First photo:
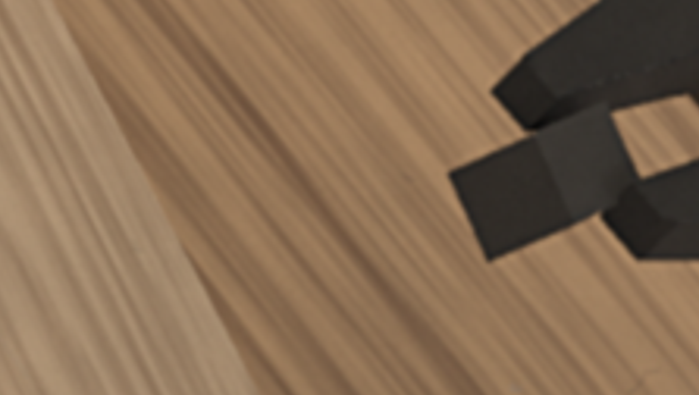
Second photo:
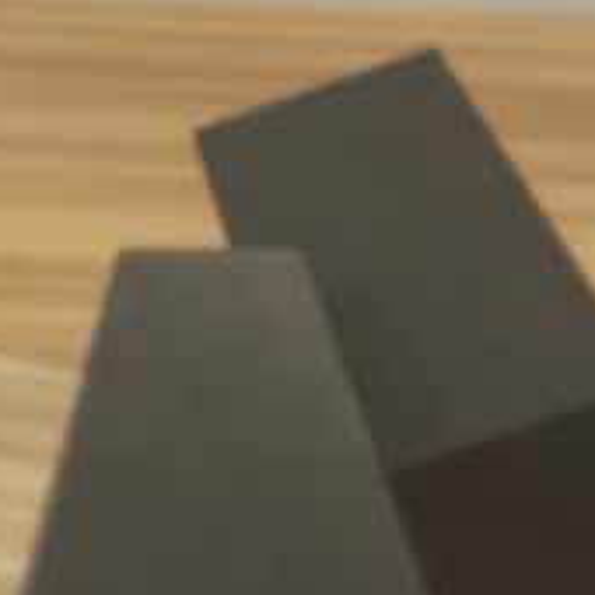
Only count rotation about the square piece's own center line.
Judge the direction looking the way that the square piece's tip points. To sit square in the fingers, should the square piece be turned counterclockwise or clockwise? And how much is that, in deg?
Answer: 19.3 degrees clockwise
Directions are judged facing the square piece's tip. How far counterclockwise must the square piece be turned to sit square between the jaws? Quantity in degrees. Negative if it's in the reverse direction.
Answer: 19.3
